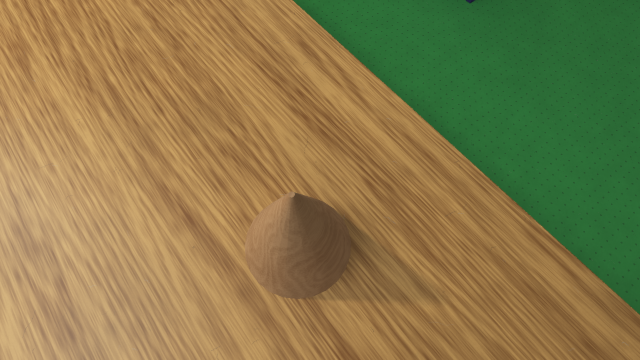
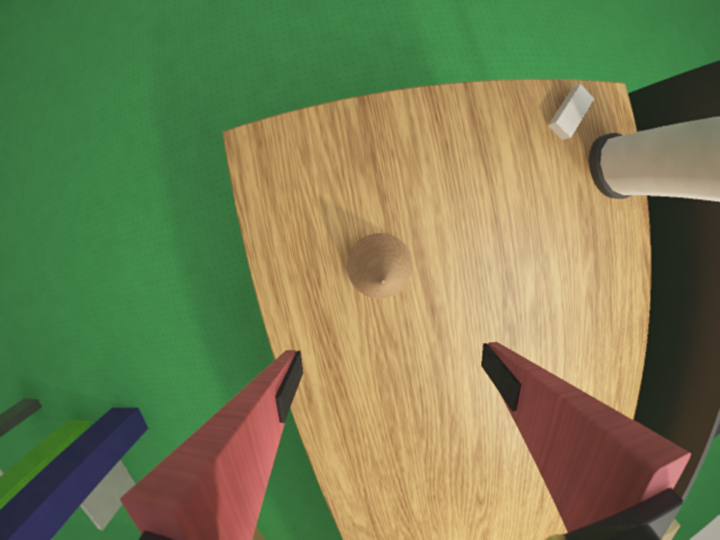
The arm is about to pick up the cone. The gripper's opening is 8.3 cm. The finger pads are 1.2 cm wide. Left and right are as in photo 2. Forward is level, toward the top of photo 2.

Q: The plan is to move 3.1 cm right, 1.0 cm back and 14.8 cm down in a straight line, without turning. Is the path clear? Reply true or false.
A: true
